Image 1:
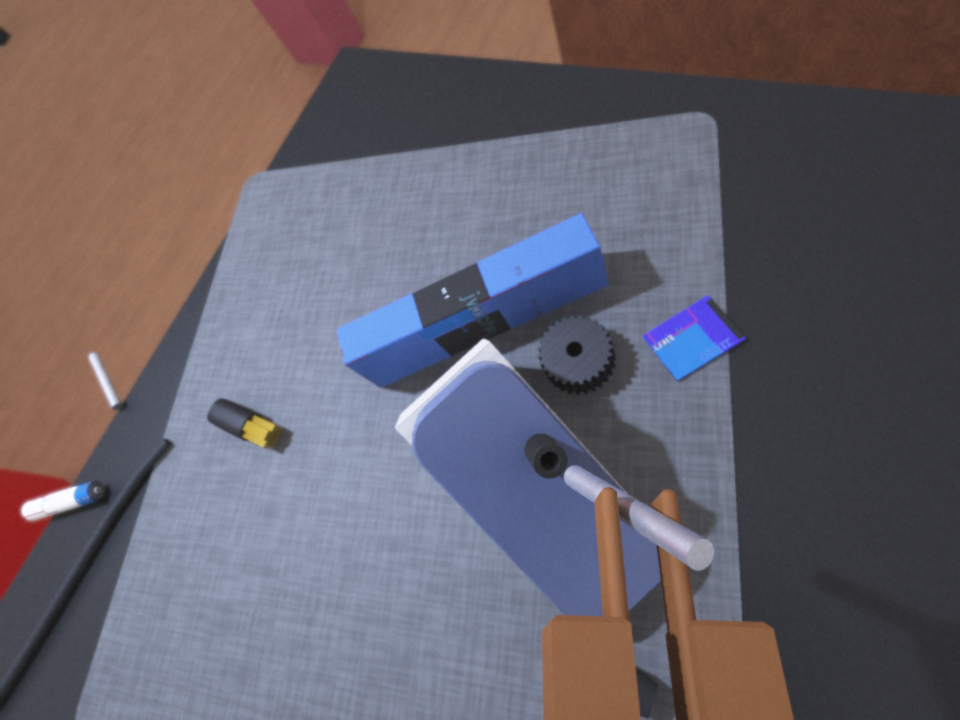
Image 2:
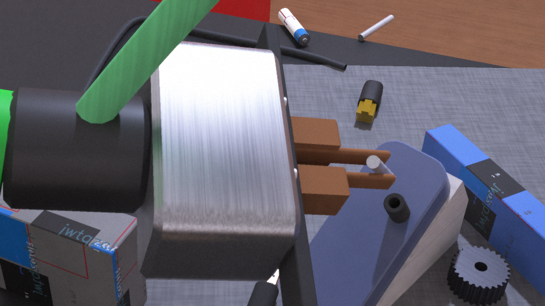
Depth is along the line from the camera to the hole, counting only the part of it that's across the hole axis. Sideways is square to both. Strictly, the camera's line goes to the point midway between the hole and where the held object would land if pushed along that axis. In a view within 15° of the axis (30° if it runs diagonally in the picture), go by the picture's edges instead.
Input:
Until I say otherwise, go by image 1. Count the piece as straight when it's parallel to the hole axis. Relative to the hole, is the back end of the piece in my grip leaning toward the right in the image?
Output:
Yes
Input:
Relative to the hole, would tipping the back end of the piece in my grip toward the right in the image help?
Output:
No
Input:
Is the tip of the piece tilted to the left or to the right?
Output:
The tip is tilted to the left.
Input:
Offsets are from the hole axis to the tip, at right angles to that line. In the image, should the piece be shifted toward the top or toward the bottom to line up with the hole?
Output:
Toward the bottom
